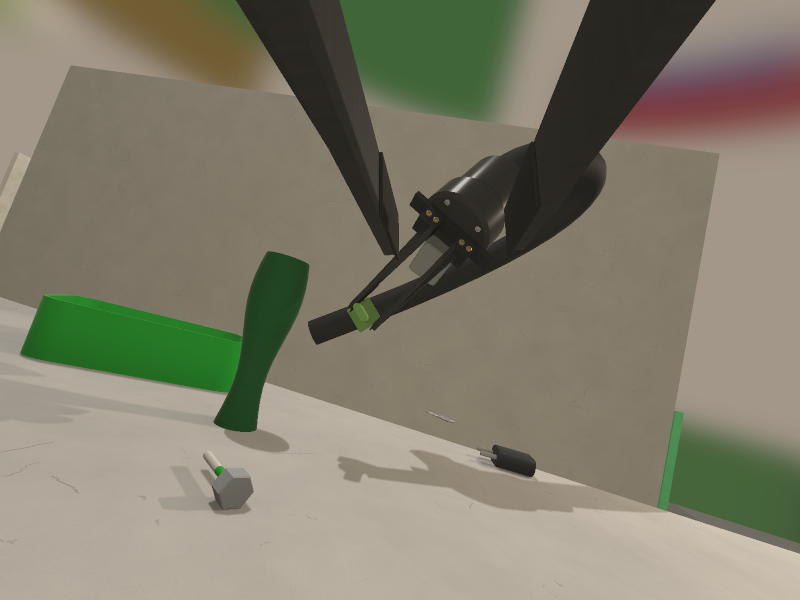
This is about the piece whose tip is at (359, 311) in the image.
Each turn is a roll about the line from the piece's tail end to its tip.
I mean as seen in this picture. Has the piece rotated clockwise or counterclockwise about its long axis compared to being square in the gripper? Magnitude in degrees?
17 deg clockwise

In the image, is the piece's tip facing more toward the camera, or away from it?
Toward

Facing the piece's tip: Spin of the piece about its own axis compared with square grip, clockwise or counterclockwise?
Clockwise
